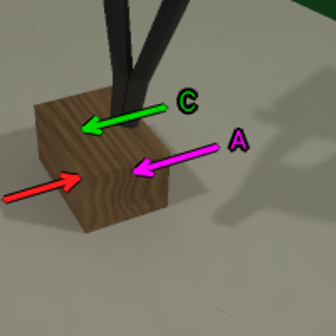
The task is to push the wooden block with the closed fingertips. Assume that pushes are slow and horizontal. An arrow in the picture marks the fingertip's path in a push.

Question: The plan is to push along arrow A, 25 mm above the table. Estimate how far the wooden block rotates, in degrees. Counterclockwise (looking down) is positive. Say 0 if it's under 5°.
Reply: -20
